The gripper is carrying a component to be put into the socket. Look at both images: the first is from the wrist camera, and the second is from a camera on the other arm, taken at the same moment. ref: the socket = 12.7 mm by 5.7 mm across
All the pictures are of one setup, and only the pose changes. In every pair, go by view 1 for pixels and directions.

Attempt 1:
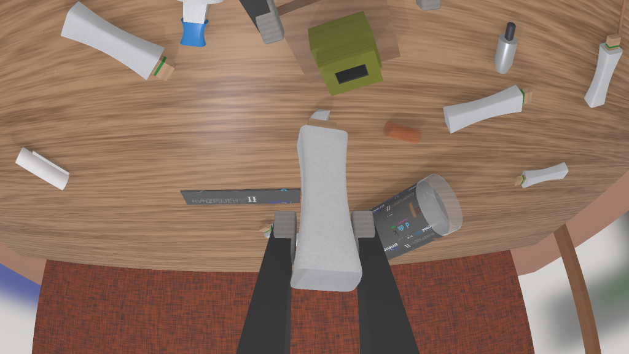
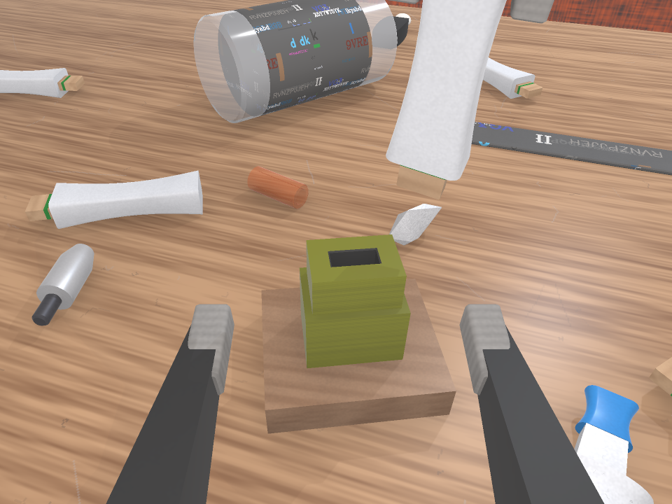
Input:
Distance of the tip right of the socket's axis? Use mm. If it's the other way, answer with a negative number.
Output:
-16
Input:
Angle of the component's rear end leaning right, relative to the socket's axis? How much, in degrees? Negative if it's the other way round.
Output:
-2
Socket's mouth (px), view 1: x=351, y=74

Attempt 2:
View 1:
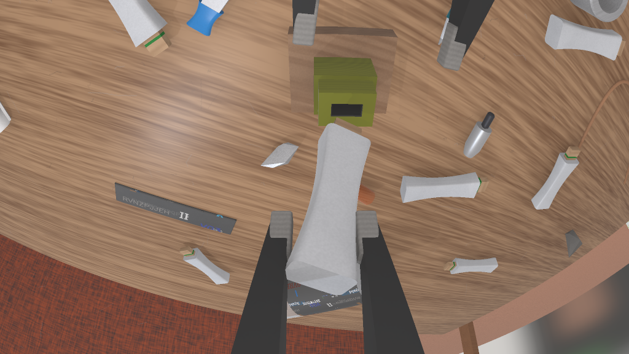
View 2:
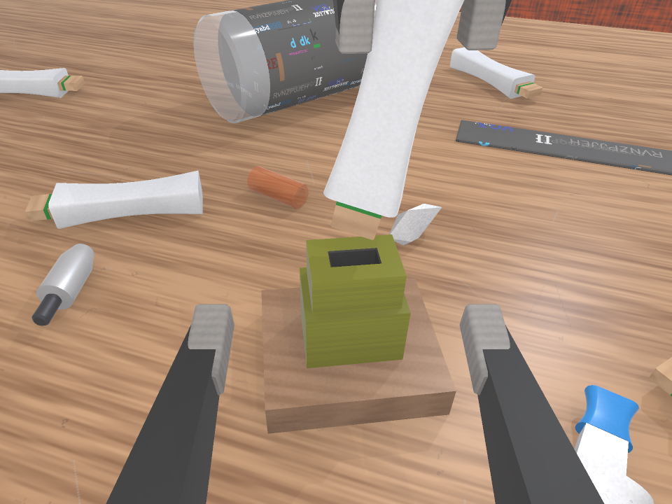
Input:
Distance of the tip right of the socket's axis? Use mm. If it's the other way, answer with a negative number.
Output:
-1
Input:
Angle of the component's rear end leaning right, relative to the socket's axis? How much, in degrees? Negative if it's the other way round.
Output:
-10
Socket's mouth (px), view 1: x=346, y=110

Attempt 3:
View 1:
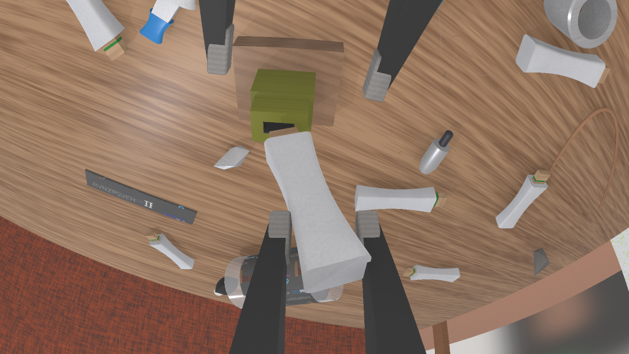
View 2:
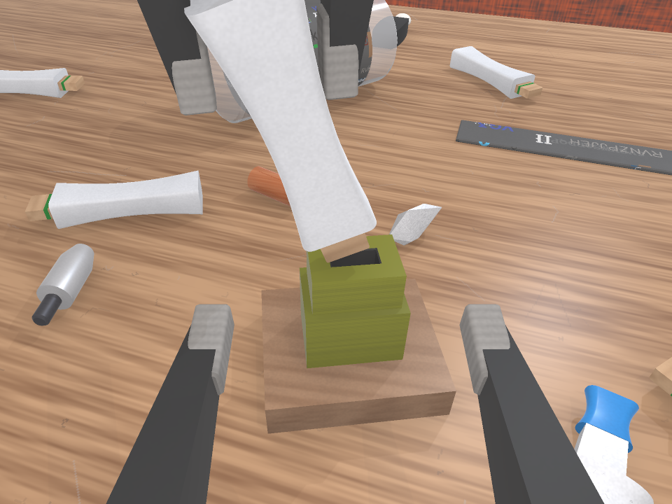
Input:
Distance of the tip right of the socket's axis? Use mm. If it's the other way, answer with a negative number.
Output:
2
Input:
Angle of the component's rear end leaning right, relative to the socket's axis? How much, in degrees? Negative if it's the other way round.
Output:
16
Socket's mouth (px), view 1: x=278, y=128
